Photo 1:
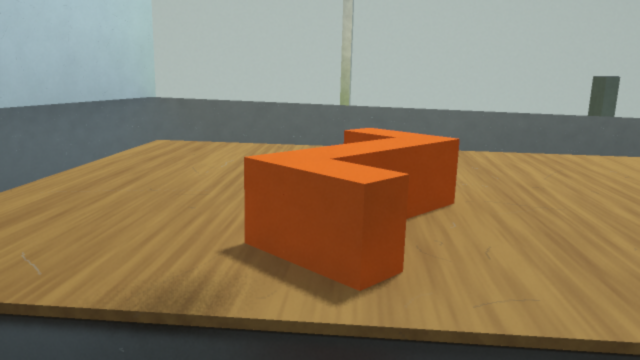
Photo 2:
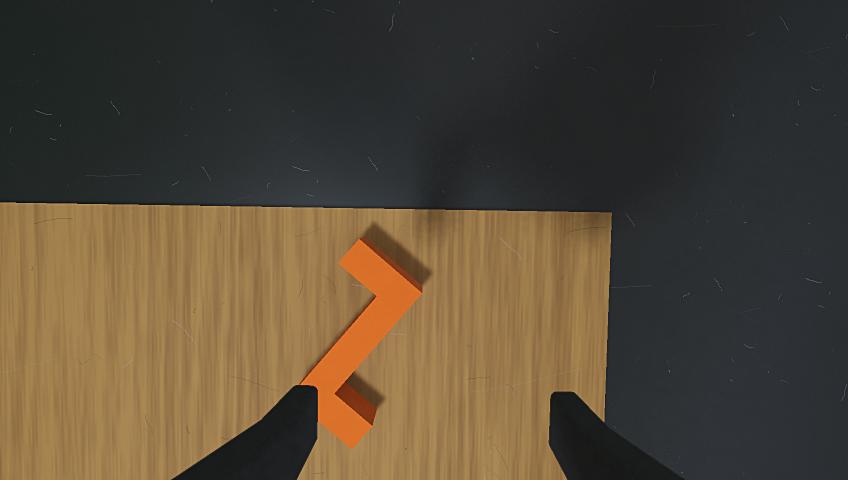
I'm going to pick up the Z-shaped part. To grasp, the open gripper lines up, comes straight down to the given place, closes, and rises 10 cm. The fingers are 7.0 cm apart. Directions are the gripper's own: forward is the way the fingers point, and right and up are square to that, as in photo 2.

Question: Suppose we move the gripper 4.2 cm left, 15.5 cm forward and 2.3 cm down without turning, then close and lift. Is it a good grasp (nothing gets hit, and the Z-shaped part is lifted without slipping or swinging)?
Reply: Yes
